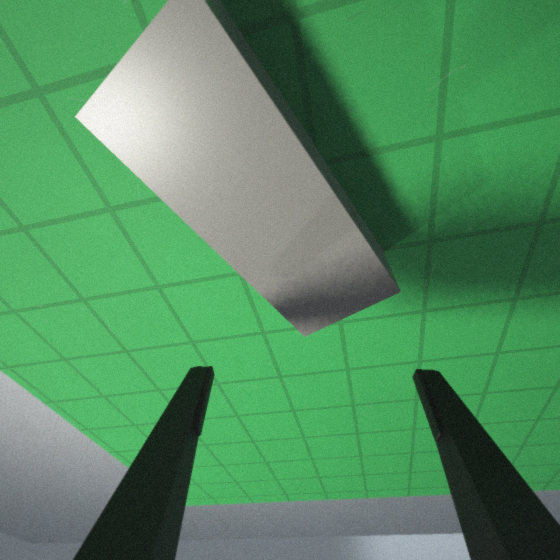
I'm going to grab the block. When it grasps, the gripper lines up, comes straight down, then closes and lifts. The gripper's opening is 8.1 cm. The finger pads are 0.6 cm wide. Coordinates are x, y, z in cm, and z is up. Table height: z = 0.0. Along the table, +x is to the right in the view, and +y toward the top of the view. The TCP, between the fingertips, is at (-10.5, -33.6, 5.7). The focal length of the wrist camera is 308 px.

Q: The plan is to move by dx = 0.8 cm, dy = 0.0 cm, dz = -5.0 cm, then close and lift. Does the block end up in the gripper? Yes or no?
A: No

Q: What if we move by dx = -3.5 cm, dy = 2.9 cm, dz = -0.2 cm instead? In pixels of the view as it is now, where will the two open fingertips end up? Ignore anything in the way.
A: (107, 315) and (334, 317)

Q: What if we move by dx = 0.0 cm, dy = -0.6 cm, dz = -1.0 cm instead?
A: (220, 357) and (402, 360)

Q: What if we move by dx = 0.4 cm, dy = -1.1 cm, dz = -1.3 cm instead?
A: (230, 361) and (407, 363)

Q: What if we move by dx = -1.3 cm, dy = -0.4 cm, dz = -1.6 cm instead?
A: (193, 345) and (371, 347)

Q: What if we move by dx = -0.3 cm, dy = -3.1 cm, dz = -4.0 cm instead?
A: (229, 342) and (371, 344)

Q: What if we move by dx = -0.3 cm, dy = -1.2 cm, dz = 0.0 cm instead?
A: (209, 385) and (398, 388)

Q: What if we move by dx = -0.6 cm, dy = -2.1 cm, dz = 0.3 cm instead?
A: (204, 404) and (388, 407)
